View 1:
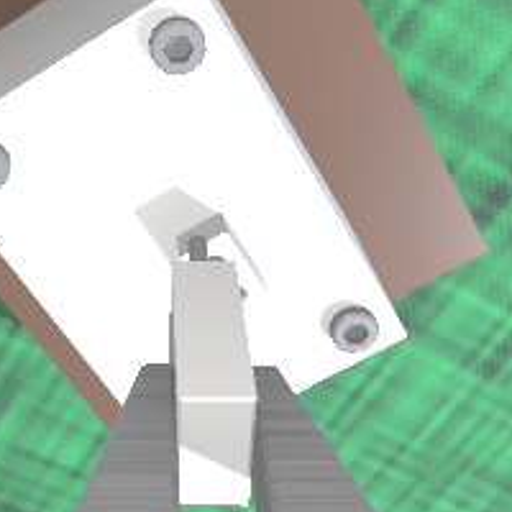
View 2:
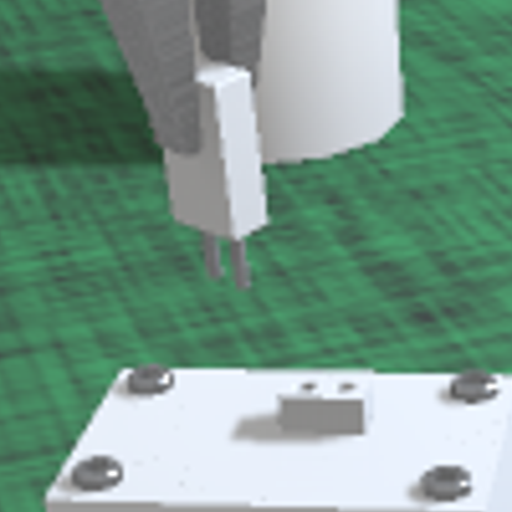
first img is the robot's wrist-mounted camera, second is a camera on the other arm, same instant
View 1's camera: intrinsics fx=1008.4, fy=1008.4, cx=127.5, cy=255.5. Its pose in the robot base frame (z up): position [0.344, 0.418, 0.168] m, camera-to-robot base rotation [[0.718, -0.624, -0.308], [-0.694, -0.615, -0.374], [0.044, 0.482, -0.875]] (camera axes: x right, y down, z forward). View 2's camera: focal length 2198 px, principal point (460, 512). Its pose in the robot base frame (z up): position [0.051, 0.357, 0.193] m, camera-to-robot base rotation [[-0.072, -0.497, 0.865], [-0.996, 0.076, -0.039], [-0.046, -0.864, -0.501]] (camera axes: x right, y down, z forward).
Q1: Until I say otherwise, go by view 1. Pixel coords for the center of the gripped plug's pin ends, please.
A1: (197, 264)
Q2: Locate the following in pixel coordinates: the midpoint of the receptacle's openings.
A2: (226, 280)
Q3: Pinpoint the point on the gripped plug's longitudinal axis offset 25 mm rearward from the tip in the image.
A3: (211, 420)
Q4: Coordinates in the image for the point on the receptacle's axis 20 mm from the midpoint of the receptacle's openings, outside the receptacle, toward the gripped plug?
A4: (250, 376)
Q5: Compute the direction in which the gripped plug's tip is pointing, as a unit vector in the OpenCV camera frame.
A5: [0.01, -0.50, 0.86]
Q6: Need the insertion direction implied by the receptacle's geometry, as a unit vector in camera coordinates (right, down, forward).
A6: [-0.04, -0.48, 0.87]
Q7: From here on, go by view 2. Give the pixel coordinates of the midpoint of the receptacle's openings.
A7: (324, 386)
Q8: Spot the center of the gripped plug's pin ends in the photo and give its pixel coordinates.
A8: (228, 281)
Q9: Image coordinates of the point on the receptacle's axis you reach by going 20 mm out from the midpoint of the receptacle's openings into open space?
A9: (312, 247)
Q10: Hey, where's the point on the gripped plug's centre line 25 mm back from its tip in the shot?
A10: (204, 101)
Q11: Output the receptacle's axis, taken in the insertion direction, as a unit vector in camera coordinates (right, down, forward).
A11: [0.05, 0.86, 0.50]
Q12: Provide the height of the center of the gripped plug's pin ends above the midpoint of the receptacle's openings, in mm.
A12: 14.6 mm
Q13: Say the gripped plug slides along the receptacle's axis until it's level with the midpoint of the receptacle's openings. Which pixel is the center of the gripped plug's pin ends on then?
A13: (239, 381)
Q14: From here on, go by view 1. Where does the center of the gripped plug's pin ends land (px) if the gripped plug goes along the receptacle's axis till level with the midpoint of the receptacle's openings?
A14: (184, 203)
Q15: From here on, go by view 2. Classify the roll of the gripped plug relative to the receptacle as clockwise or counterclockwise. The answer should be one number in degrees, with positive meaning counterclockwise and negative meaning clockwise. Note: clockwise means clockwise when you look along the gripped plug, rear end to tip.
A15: -32
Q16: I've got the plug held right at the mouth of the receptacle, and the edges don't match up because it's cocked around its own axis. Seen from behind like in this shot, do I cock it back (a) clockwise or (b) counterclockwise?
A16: b
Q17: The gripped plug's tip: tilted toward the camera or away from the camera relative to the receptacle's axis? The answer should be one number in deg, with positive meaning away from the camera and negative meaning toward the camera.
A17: +3
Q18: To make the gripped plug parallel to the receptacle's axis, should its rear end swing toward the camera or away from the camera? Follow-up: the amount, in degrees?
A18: Away, 3°
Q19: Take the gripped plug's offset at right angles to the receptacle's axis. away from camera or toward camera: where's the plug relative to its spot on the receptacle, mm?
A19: away from camera, 3.9 mm
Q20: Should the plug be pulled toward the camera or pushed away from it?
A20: pulled
